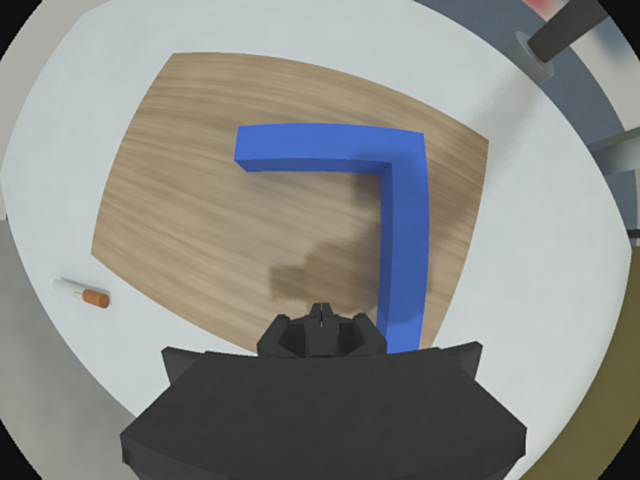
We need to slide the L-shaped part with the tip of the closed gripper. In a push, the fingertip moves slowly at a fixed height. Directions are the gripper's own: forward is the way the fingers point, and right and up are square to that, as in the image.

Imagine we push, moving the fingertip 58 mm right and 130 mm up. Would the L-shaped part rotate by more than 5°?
No.

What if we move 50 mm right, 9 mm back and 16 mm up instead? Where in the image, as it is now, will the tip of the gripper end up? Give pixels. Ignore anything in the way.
(399, 295)

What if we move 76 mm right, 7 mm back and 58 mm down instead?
(422, 383)

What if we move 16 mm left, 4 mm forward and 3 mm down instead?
(297, 320)
